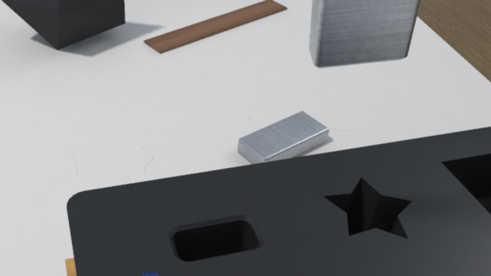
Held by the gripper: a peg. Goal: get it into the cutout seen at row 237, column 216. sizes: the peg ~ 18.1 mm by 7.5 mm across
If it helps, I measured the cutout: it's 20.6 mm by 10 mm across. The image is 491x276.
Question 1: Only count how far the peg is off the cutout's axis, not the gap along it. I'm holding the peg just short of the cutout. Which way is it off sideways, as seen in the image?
Right.
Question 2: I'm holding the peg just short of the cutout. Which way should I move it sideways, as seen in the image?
Left.
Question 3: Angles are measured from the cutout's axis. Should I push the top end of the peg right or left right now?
Right
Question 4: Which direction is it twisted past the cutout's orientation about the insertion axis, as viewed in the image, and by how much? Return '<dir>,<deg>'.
clockwise,14
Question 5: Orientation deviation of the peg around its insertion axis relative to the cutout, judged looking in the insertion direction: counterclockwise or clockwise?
clockwise
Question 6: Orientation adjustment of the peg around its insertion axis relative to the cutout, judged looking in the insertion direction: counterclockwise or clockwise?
counterclockwise
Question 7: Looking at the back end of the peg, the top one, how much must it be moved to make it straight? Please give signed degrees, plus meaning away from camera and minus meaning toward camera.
+7°
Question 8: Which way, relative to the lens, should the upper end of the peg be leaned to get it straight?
Away from the lens
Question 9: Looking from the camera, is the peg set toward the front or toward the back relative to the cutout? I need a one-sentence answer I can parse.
It is set toward the back.
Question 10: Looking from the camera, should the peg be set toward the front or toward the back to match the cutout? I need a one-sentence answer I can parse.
It should be set toward the front.
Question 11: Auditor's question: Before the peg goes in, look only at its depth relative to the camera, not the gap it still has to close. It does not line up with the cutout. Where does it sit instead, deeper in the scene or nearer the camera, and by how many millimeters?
Deeper in the scene, 15 mm
